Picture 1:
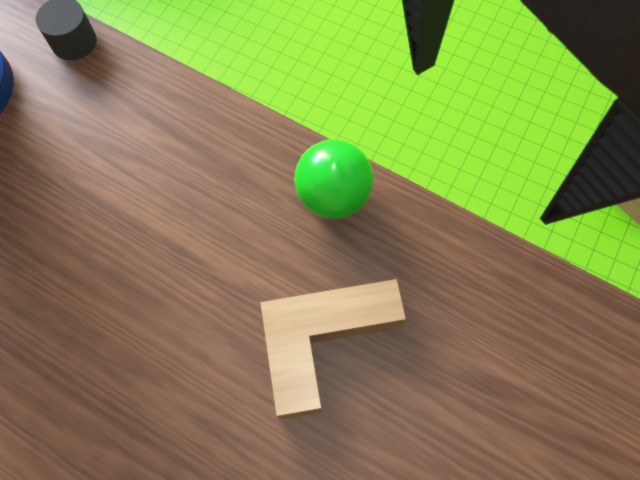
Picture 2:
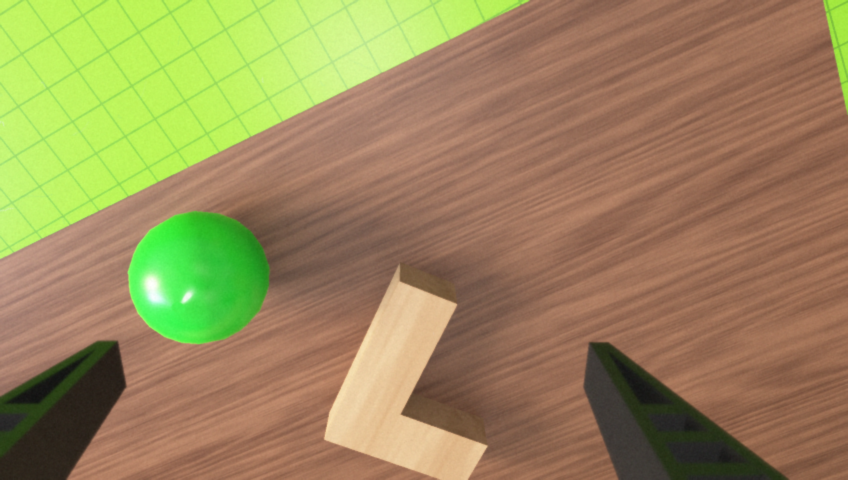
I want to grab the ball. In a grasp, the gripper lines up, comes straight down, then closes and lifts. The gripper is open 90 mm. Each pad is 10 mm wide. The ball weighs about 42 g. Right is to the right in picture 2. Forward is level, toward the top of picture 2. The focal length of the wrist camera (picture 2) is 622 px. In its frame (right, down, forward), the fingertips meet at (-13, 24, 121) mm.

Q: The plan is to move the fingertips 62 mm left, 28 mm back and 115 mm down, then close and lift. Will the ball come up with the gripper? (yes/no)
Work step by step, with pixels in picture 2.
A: Open fingertips: (103, 262) and (340, 263)
Their height above the table: 28 mm
Way in: clear.
The fingers overlap it by 23 mm from their tips.
Width at the pads: 49 mm
Once gripped, the pads press on it about 15° from head-on.
Weight: about 42 g
Center of mass: (201, 277), 7 mm horizontally from the middle of where it's gripped
The pads can hold that.
Answer: yes

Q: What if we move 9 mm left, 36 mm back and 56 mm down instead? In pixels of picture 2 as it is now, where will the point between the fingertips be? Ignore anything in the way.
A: (346, 365)

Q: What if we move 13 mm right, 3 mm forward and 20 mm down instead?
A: (420, 300)

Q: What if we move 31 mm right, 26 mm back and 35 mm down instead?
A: (489, 375)

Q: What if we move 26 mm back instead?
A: (360, 469)

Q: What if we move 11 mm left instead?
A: (297, 364)

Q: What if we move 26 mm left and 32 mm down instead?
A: (259, 292)
